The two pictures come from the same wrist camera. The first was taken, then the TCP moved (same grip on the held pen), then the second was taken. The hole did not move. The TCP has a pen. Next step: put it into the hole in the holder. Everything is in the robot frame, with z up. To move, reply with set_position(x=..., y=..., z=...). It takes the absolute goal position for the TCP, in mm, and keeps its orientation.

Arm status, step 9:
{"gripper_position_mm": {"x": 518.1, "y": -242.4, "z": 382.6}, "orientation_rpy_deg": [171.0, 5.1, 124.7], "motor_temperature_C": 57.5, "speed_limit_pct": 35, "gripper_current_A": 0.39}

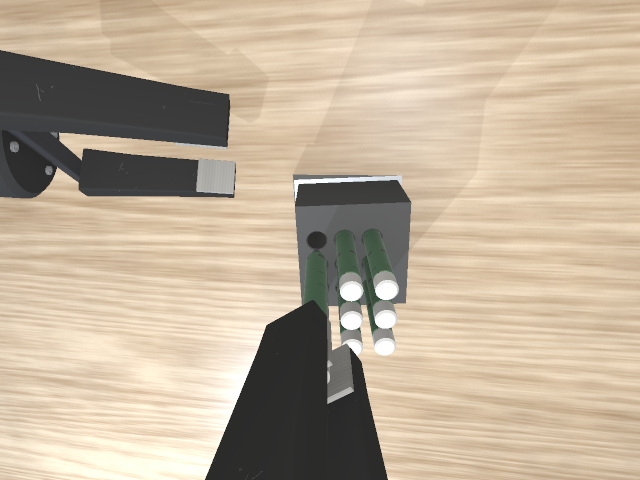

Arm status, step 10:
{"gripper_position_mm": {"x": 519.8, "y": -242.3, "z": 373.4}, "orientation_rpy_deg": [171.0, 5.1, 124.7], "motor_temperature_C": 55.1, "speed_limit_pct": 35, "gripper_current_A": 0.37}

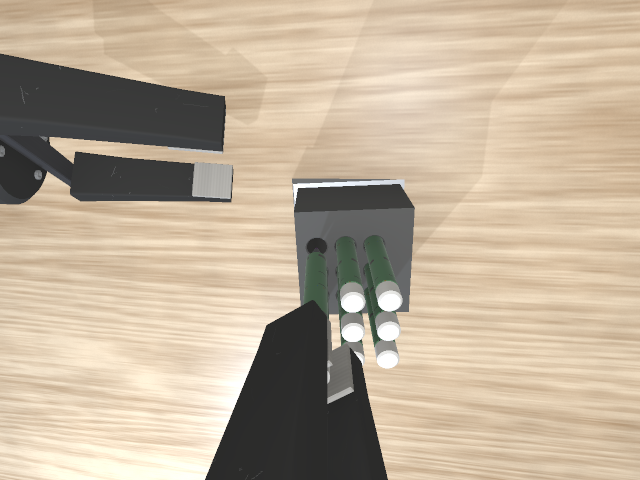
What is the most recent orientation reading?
[171.0, 5.1, 124.7]
